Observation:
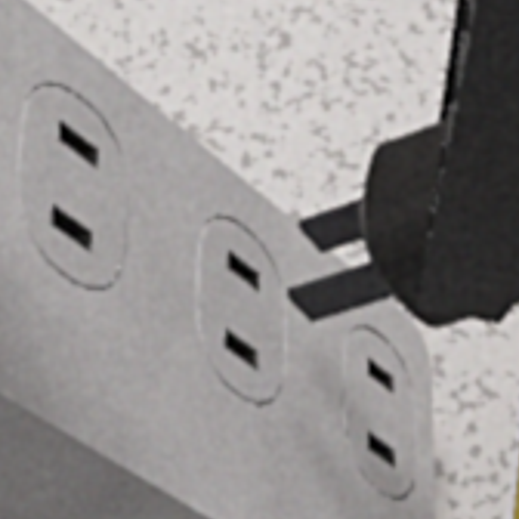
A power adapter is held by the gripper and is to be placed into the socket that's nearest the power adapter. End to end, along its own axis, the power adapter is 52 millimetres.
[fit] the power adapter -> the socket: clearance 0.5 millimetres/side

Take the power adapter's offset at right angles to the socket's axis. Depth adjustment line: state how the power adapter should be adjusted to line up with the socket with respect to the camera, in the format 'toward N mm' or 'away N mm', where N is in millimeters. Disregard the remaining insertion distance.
toward 3.8 mm
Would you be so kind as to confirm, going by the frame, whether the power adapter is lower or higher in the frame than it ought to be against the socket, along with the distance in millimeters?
Higher, 2.5 mm
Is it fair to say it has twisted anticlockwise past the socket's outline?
No
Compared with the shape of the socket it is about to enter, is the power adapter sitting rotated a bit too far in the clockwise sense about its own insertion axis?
Yes
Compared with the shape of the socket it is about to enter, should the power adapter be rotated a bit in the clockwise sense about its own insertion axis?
No
